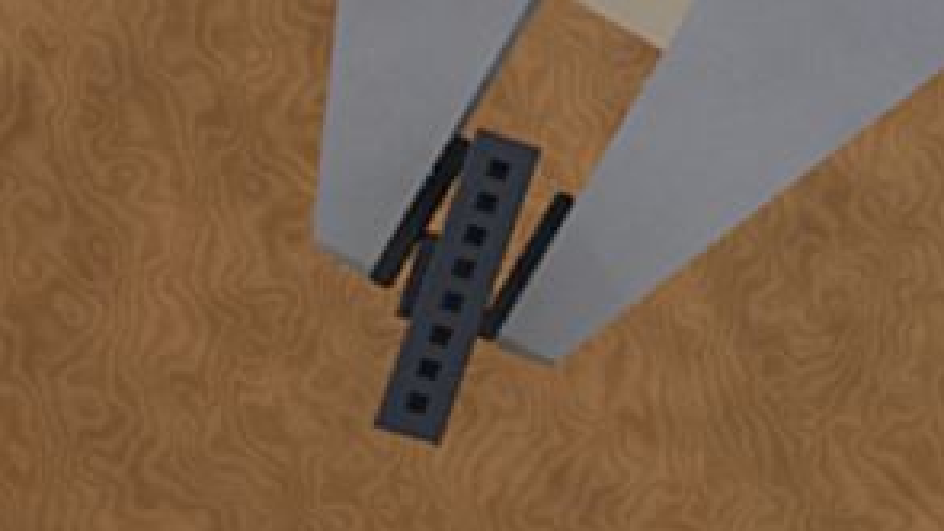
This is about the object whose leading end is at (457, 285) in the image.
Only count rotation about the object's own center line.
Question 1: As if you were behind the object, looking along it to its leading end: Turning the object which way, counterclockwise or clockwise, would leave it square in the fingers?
counterclockwise

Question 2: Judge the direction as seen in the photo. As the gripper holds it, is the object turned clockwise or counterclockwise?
counterclockwise

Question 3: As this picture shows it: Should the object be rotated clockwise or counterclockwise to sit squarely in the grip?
clockwise

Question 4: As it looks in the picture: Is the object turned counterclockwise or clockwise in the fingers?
counterclockwise
